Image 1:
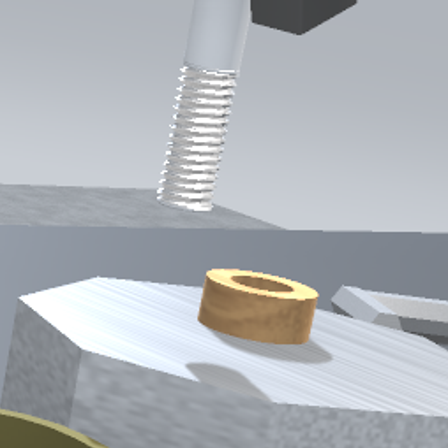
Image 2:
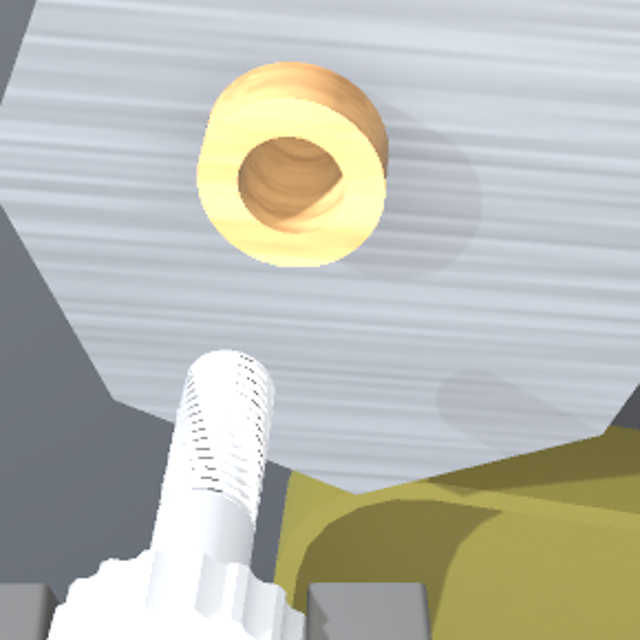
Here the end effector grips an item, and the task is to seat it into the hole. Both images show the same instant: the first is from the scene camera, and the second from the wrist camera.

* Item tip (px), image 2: [230, 384]
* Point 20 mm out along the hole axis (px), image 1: [290, 144]
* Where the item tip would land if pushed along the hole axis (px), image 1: [170, 276]
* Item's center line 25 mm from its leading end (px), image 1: [219, 23]
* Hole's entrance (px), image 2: [291, 186]
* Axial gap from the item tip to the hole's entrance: 9.9 mm
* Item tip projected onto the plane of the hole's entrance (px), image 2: [242, 321]

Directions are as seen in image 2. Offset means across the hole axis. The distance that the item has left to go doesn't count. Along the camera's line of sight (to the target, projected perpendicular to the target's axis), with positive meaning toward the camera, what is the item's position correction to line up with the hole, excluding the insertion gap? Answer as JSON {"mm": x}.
{"mm": 14.8}

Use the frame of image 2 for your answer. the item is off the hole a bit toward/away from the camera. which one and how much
away, 14.8 mm
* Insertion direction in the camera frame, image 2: [0.00, -0.69, 0.72]
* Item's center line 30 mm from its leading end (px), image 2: [188, 623]
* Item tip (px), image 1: [183, 206]
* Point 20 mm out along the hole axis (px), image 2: [269, 316]

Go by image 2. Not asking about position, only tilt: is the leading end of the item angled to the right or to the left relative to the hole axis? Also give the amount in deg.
0 degrees

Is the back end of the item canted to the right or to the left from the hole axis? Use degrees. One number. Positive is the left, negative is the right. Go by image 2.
0
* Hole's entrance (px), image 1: [262, 283]
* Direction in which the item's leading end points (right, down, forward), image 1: [-0.18, 0.92, 0.35]

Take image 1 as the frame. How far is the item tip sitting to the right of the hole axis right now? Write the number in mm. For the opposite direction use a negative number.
-12.9

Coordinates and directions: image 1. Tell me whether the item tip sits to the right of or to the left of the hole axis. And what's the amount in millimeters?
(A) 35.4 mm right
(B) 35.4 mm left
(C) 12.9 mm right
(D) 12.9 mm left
D
